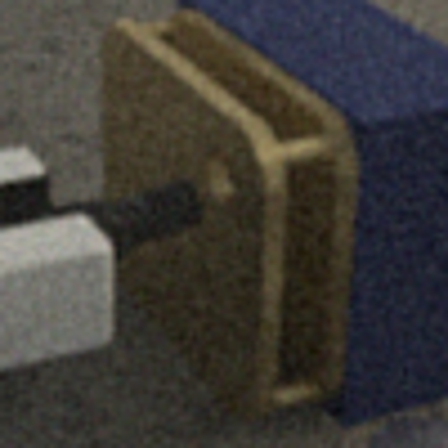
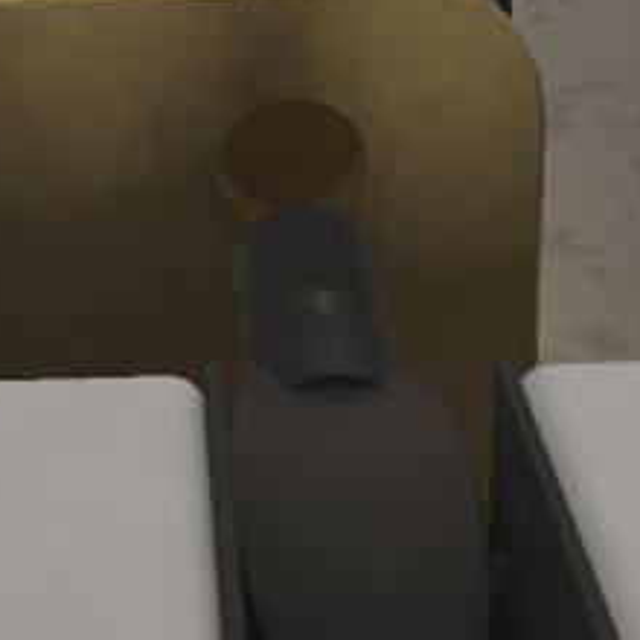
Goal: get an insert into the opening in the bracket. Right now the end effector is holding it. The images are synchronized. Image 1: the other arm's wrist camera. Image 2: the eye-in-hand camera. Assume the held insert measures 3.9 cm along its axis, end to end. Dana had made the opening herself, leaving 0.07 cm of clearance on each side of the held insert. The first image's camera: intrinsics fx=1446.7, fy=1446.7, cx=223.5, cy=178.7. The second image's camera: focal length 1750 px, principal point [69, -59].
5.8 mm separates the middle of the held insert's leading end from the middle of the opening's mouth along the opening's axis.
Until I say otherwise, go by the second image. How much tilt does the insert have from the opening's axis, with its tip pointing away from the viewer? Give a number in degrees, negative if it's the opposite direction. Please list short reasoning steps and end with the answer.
If it were straight, the insert would be seen about 29° from end-on
It's seen about 37° from end-on
Its rear end leans 37 - 29 = 8° away from the viewer, so its tip points toward the viewer
Final answer: -8

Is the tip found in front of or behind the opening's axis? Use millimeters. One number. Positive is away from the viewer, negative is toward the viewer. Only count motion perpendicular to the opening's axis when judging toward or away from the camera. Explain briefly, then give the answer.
The second image: tip at [302, 256], opening at [293, 166]
The first image: tip at [192, 200], opening at [219, 174]
Let g be the gap along the axis, d the offset away from the second image's camera, and s the offset to the right in the second image
s ≈ -0.6 mm
In the second image it looks 6.4 mm out along the axis: 0.44 g + 0.9 d = 6.4
In the first image it looks 6.2 mm out along the axis: 0.91 g + 0.14 d - 0.39 s = 6.2
Solving: g = 5.9 mm, d = 4.2 mm
Final answer: 4.2
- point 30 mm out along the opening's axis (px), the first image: [76, 203]
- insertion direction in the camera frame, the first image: [0.89, -0.18, 0.42]
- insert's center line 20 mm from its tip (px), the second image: [336, 451]
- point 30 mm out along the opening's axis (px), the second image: [340, 394]
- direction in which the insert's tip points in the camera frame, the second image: [0.02, -0.44, 0.90]
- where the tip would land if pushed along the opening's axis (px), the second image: [295, 218]
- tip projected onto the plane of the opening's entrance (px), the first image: [219, 194]
